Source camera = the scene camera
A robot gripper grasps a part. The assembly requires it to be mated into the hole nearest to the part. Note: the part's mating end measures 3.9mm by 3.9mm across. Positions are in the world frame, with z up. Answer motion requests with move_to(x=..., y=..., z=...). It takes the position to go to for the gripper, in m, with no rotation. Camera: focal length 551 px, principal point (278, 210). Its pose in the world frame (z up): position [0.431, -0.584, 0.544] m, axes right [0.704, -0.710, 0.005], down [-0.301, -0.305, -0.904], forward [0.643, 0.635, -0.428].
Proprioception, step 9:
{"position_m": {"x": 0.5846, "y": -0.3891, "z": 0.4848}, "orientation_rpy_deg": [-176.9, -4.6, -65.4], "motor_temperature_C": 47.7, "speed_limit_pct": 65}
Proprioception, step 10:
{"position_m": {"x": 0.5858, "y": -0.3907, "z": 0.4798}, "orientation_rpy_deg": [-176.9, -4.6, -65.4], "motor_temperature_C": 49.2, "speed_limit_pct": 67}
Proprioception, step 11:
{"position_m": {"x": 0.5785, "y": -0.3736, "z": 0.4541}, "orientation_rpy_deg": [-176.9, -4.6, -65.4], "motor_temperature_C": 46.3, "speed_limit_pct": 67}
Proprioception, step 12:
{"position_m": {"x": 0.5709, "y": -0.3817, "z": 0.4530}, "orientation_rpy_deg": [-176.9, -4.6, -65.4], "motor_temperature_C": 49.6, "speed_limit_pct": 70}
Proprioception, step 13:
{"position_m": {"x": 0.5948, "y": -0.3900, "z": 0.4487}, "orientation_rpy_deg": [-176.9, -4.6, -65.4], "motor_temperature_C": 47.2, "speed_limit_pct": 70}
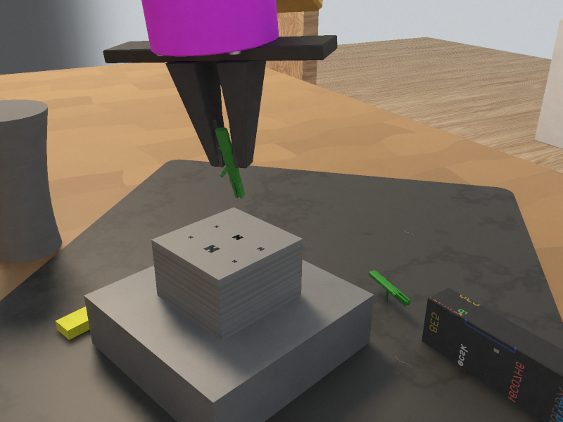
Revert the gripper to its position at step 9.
move_to(x=0.5846, y=-0.3891, z=0.4848)

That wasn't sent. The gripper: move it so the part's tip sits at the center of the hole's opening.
move_to(x=0.5971, y=-0.3845, z=0.4220)
